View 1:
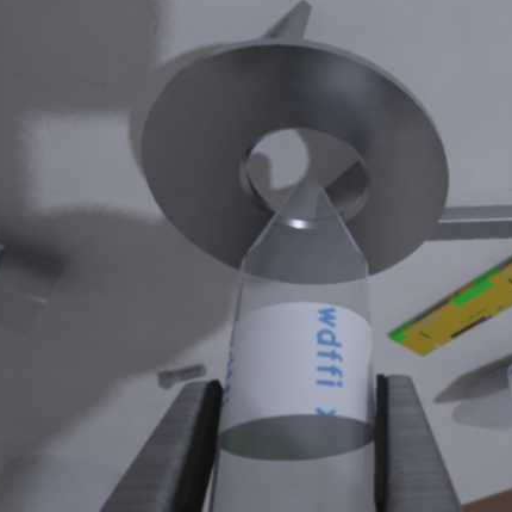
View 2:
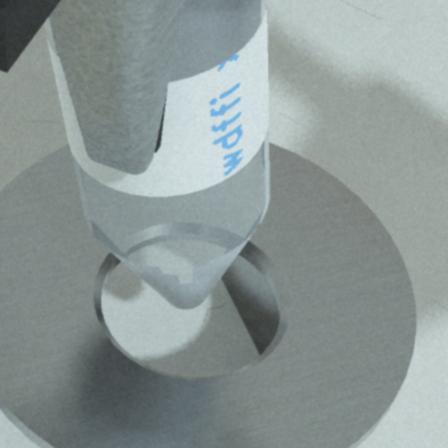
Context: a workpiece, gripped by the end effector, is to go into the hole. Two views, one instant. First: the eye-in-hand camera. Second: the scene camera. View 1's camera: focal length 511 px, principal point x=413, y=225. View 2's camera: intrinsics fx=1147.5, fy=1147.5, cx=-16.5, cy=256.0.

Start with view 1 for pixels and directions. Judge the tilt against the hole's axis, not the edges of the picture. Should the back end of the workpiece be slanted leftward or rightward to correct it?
It should be slanted leftward.

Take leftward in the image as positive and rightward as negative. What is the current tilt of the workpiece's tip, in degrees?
6°

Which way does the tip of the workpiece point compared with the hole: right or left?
Left

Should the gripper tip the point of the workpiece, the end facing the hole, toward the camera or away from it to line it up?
Away from it

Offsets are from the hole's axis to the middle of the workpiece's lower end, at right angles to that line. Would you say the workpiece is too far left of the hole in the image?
No

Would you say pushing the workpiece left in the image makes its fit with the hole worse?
No
